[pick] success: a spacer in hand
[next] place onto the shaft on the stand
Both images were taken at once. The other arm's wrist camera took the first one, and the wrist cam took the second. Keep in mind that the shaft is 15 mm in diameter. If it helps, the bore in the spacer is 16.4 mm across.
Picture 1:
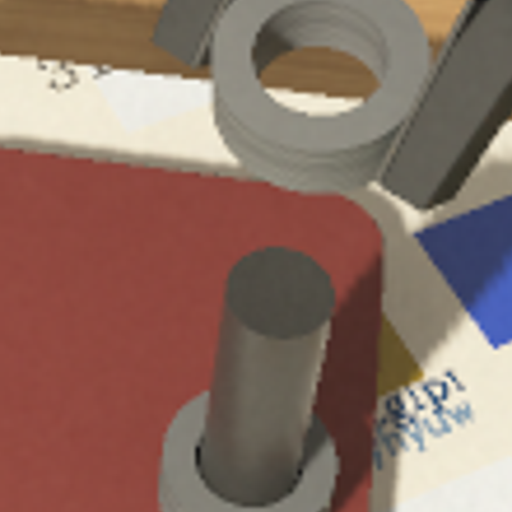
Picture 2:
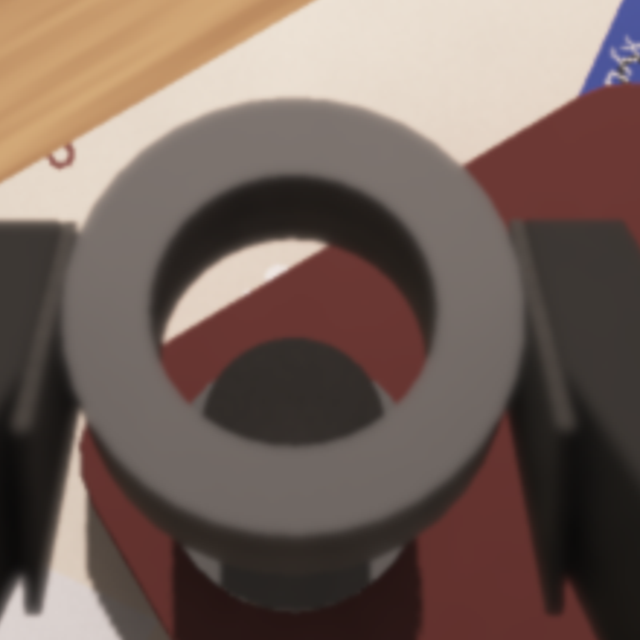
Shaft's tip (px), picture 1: [280, 292]
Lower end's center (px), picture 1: [318, 102]
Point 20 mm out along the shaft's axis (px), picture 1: [295, 205]
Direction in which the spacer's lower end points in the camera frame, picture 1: [0.07, 0.56, 0.83]
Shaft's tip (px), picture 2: [293, 428]
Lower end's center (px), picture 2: [293, 364]
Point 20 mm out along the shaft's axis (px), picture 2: [293, 396]
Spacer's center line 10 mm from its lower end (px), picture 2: [293, 311]
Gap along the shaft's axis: 41 mm
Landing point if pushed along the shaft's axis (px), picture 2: [293, 438]
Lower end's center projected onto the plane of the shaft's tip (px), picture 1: [283, 288]
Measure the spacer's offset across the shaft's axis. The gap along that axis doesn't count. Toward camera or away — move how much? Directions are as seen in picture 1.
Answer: 1 mm toward the camera.
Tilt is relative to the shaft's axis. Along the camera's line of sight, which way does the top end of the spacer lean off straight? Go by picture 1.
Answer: Toward the camera
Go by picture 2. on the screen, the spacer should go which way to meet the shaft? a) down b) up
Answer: b
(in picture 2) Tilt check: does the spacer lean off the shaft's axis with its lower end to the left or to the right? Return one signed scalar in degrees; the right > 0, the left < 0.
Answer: 0
